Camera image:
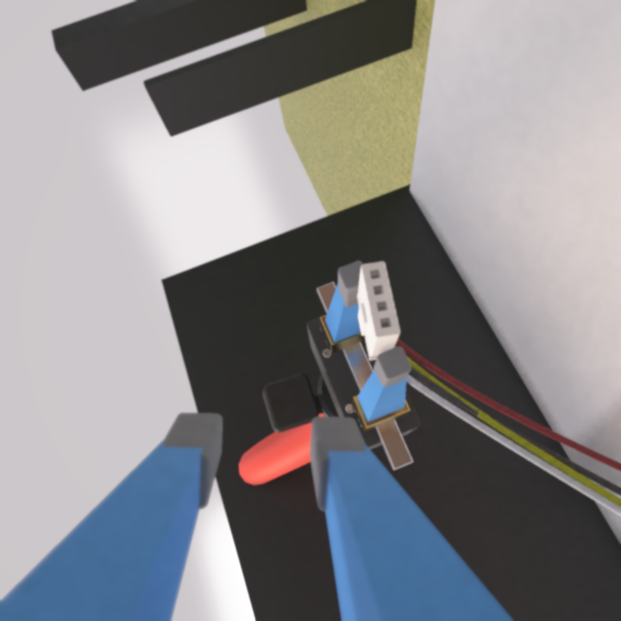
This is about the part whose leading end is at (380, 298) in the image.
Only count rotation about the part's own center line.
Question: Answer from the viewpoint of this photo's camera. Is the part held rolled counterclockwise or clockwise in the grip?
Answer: clockwise
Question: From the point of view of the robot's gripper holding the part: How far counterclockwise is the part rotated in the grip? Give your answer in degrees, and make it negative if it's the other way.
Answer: 13
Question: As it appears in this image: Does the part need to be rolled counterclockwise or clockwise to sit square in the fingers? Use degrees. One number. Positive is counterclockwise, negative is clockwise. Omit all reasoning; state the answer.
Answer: 13
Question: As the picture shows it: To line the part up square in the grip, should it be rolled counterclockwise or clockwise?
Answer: counterclockwise
